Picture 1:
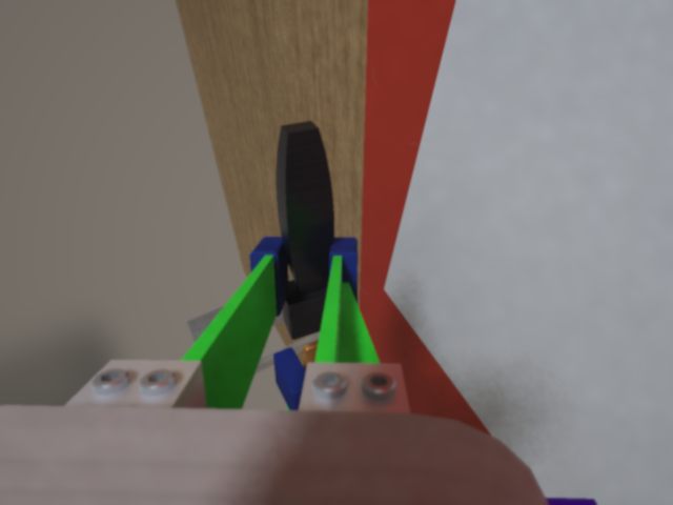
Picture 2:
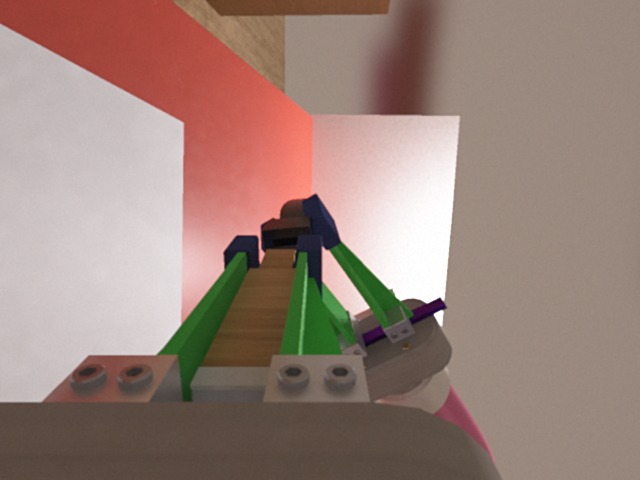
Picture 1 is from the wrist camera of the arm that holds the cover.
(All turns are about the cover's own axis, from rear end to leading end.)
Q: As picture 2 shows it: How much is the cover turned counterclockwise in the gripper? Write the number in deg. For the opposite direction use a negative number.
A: -25
